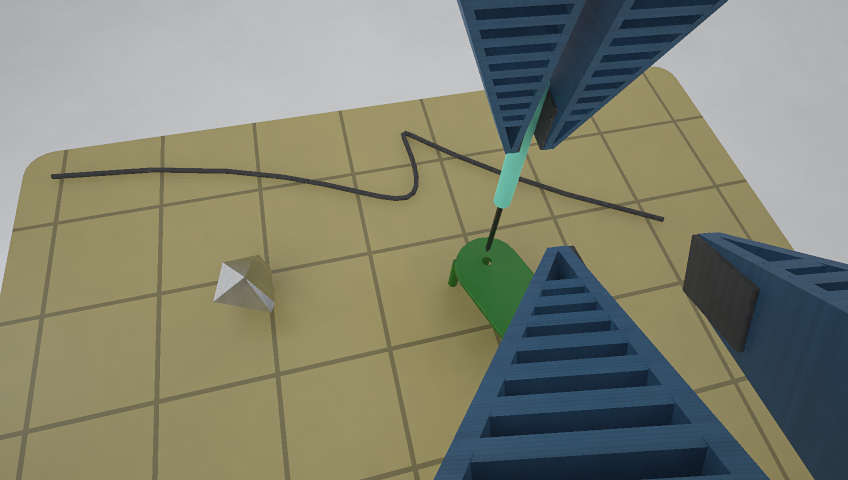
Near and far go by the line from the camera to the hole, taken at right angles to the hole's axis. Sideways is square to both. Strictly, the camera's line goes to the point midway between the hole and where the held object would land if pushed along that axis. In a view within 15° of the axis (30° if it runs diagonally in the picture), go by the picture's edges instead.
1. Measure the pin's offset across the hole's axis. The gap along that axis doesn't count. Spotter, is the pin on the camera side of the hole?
No
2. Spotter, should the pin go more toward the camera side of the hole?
Yes
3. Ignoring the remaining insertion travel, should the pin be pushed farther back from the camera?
No.
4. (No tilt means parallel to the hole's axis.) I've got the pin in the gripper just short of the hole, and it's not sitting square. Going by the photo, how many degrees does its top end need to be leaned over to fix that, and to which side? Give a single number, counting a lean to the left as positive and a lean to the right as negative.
-2°
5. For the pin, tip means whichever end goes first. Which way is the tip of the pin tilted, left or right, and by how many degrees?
Right, 2 degrees
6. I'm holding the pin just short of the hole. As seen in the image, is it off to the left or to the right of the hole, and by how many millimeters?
To the left, 1.7 mm
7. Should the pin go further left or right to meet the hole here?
right
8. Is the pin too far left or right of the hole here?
left
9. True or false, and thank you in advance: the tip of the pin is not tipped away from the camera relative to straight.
True
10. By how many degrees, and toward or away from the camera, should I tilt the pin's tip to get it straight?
3 degrees, away from the camera.
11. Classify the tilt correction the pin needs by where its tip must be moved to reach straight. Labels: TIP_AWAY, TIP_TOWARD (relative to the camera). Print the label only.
TIP_AWAY
